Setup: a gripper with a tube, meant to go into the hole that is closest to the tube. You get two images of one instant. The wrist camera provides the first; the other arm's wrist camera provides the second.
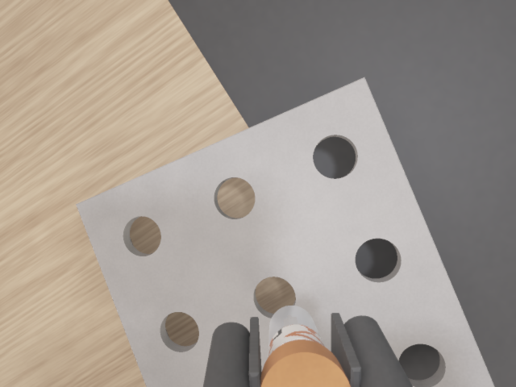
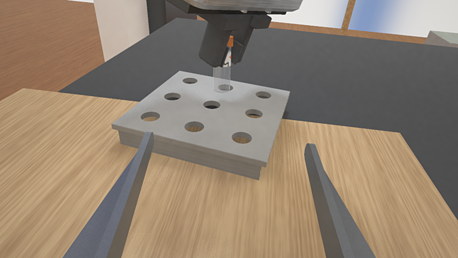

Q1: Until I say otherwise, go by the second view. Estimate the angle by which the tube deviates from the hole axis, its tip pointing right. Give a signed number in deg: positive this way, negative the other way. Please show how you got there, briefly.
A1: Tip at (221, 90)
10 mm back along its center line: (221, 79)
If it were straight, that would be at (222, 79)
The difference has a component of 0.3 px left
At about 1.18 px/mm, that's 0.3 / 1.18 = 0.3 mm
Its rear end leans asin(0.3 / 10) = 2° that way, so its tip points right
Answer: 2
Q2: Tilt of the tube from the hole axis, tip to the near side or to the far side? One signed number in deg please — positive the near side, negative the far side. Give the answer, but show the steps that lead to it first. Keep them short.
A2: If it were straight, the tube would be seen about 64° from end-on
It's seen about 73° from end-on
Its rear end leans 73 - 64 = 9° to the far side, so its tip points to the near side
Answer: 9
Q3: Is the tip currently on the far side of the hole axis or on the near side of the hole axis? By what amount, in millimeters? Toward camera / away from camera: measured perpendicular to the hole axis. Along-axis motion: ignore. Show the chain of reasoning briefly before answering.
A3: The second view: tip at (221, 90), hole at (211, 104)
The first view: tip at (291, 327), hole at (274, 297)
Let g be the gap along the axis, d the offset away from the second view's camera, and s the offset to the right in the second view
s ≈ 8.1 mm
In the second view it looks 12.5 mm out along the axis: 0.88 g + 0.48 d - 0.01 s = 12.5
In the first view it looks 7.2 mm out along the axis: 0.33 g - 0.78 d + 0.53 s = 7.2
Solving: g = 13.3 mm, d = 1.9 mm
Answer: far side, 1.9 mm
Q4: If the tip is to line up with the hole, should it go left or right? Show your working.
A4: Tip at (221, 90), hole at (211, 104)
Gap along the axis ≈ 13.3 mm
Pushed straight in, it lands at (221, 104)
Its miss has a component of 9.1 px right
Scale that way ≈ 1.13 px/mm
Offset = 9.1 / 1.13 = 8.1 mm
Answer: left
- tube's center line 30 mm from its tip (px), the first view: (299, 367)
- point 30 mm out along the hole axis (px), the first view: (264, 334)
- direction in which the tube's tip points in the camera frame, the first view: [0.04, 0.10, 0.99]
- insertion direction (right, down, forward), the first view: [0.14, -0.02, 0.99]
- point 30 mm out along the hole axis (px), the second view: (212, 72)
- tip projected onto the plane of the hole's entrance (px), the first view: (293, 312)
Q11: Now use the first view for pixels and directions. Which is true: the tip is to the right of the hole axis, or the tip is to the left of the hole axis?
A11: right
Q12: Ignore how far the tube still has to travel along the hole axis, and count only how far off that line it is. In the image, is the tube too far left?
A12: No
